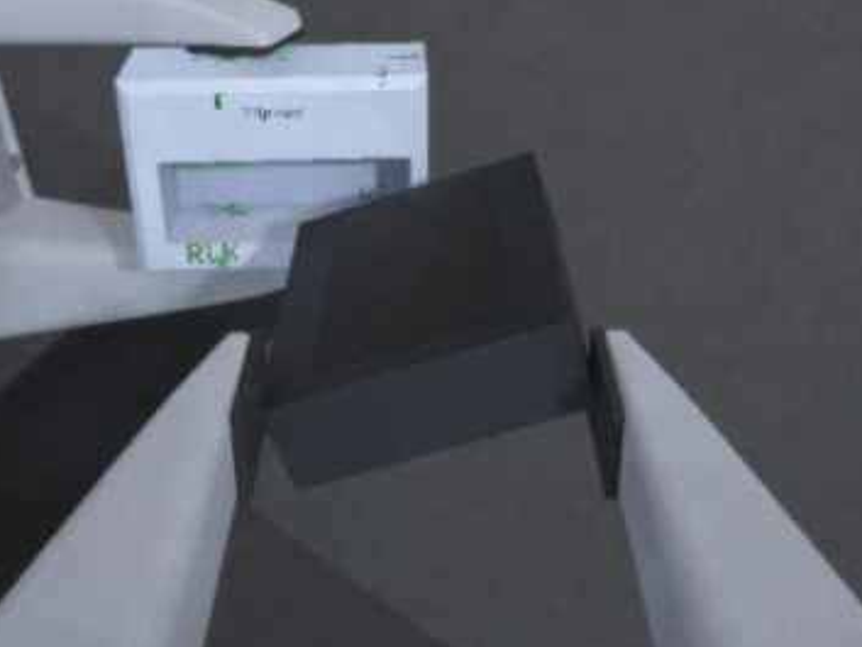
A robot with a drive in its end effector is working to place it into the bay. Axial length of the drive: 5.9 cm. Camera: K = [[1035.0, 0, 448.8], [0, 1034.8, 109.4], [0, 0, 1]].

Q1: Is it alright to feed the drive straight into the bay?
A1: Not yet. Tilt the drive's rear end 2.5° right, pivoting on its leading end. Turn it 18.9° clockwise, as seen from its rear end. Move the drive 29.3 mm left and 3.1 mm farther from the camera. Then push it straight in.
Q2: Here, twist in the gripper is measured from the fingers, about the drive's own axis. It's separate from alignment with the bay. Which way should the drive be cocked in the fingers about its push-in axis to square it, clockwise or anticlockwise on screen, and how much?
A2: clockwise, 18.9°
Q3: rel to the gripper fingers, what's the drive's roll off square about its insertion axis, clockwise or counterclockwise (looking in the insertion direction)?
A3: counterclockwise
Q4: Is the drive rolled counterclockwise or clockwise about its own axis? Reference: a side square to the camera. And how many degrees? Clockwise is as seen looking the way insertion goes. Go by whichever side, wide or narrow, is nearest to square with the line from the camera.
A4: Counterclockwise, 18.9°
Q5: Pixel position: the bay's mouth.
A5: (287, 201)
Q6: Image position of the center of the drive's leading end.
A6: (427, 220)
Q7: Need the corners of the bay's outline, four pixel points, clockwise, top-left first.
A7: (156, 163), (411, 156), (411, 237), (166, 245)
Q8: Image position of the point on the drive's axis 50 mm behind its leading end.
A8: (428, 374)
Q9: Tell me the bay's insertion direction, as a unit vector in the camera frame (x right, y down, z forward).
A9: [-0.06, -0.41, 0.91]
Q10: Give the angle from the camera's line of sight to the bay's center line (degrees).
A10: 29.6°
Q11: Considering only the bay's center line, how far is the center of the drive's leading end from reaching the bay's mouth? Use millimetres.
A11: 12.0 mm
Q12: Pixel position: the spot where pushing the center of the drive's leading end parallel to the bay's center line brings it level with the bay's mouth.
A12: (425, 192)
